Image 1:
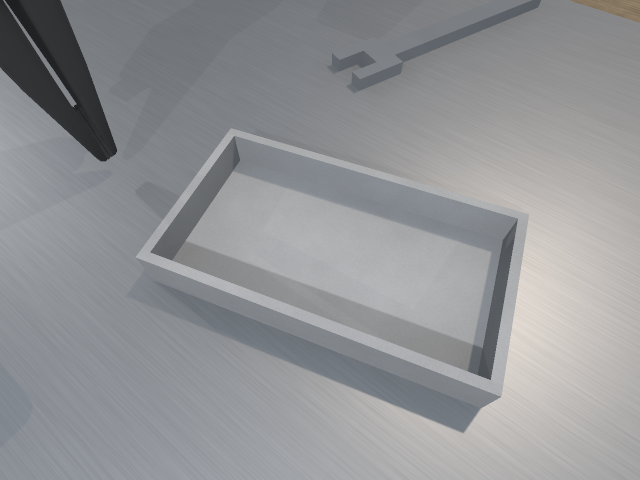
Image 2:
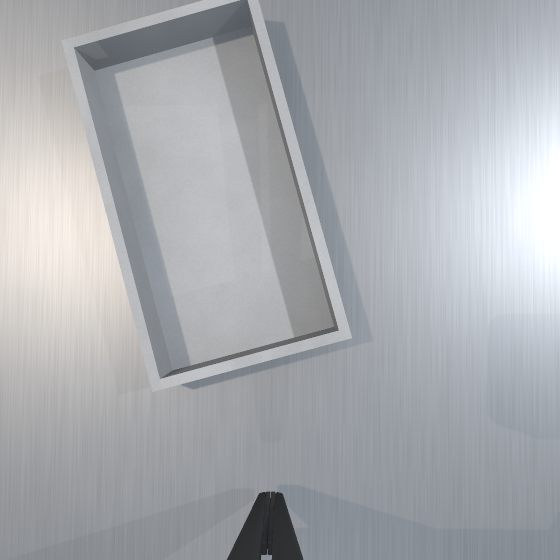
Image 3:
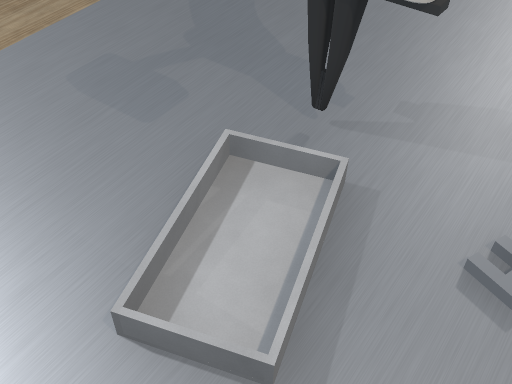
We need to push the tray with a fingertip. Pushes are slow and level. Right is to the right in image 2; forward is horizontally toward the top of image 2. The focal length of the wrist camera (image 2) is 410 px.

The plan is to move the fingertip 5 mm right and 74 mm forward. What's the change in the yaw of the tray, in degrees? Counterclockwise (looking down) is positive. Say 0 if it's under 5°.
6
